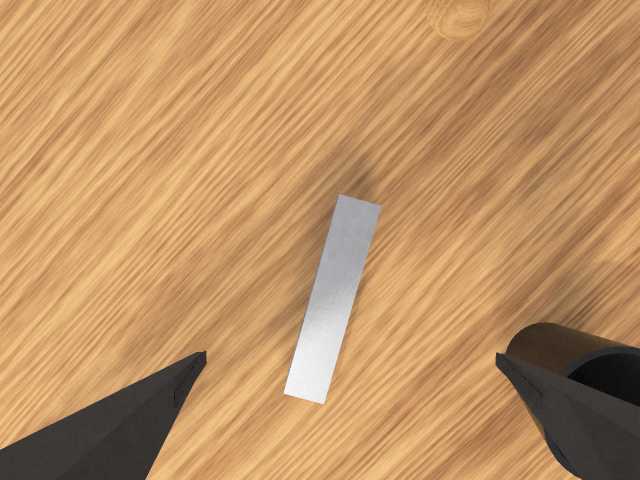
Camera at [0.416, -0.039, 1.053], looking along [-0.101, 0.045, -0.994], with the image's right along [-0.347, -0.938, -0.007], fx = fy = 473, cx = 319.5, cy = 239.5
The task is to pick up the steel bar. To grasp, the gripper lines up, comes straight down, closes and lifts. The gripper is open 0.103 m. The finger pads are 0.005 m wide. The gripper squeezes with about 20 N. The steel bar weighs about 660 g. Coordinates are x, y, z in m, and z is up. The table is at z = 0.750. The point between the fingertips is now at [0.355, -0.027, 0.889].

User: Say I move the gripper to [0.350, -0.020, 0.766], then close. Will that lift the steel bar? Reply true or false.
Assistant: true
